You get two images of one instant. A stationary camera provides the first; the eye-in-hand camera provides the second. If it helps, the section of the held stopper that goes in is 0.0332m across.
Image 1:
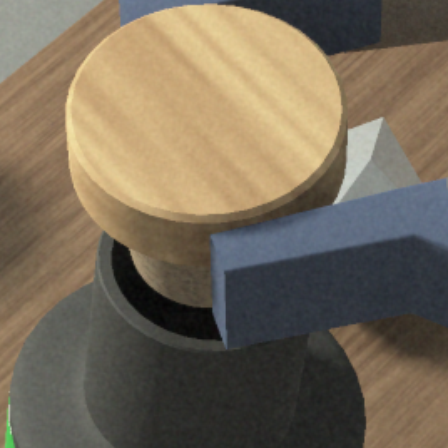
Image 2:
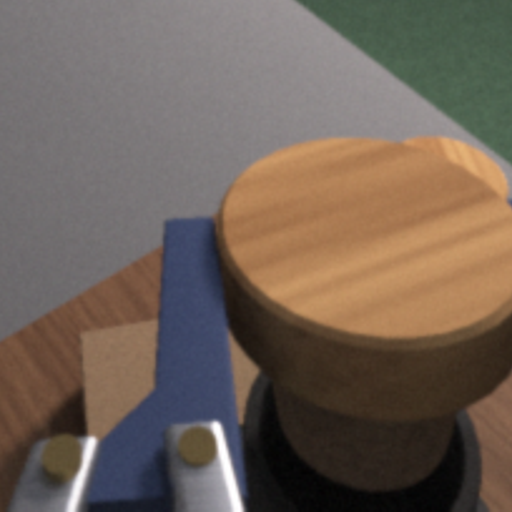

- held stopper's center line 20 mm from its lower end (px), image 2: [365, 311]
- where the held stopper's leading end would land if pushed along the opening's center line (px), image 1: [207, 262]
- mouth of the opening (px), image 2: [359, 431]
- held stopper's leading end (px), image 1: [210, 241]
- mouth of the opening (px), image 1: [208, 262]
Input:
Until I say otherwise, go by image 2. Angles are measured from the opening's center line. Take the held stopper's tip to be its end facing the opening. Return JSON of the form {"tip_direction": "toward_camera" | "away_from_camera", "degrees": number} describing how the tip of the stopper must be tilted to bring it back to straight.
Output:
{"tip_direction": "away_from_camera", "degrees": 6.3}
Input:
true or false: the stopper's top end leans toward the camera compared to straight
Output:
false
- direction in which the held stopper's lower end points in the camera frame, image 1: [0.08, 0.67, 0.74]
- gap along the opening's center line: 6 mm
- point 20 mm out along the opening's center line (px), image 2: [368, 350]
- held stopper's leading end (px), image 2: [362, 408]
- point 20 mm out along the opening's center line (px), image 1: [218, 189]
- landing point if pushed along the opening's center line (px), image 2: [359, 430]
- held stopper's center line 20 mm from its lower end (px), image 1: [208, 171]
